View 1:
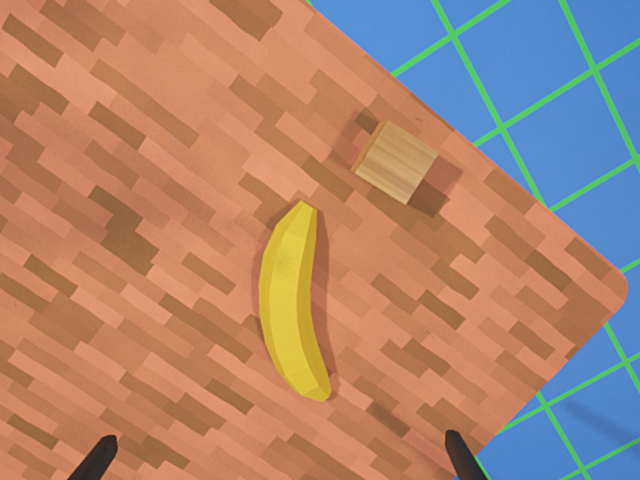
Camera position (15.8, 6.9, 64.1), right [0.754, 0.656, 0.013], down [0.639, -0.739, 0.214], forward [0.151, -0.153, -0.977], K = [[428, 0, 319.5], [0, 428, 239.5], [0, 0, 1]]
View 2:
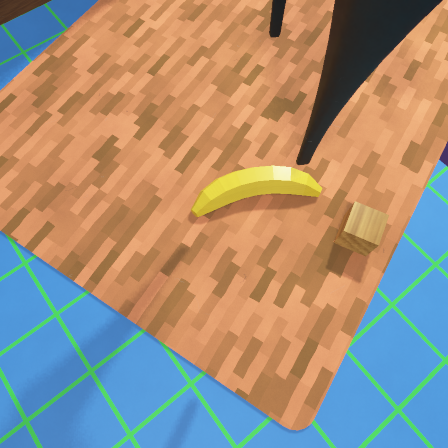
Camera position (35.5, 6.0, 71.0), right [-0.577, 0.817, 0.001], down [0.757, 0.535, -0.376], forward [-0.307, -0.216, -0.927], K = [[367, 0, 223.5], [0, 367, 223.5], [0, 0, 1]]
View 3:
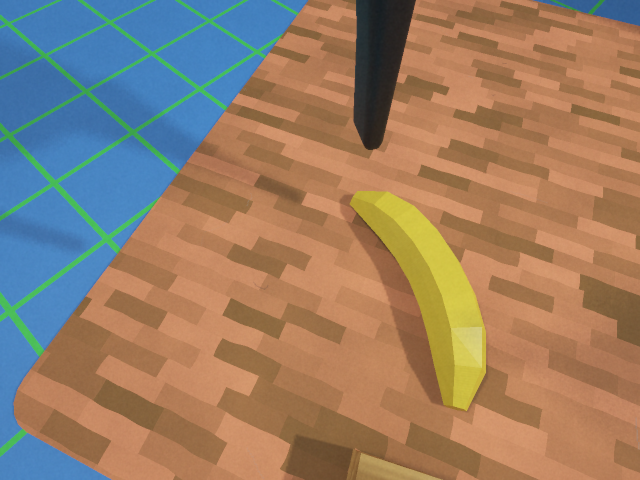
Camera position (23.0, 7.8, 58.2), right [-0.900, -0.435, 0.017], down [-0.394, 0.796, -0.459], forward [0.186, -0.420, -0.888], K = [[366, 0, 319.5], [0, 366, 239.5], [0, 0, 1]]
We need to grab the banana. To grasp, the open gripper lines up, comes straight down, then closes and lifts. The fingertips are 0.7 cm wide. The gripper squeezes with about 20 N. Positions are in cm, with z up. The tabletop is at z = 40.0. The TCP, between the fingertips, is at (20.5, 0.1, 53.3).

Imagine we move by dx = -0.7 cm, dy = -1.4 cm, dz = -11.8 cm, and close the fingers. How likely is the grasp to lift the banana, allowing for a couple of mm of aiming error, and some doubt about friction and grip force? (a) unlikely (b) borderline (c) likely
b

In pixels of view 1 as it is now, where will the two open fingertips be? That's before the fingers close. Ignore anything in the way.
(187, 309) and (355, 307)

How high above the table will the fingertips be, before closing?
1.4 cm

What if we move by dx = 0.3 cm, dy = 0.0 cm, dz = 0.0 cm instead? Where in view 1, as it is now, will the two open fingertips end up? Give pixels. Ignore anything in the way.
(126, 449) and (452, 444)

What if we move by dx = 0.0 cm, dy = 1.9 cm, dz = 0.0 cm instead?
(157, 397) and (492, 392)
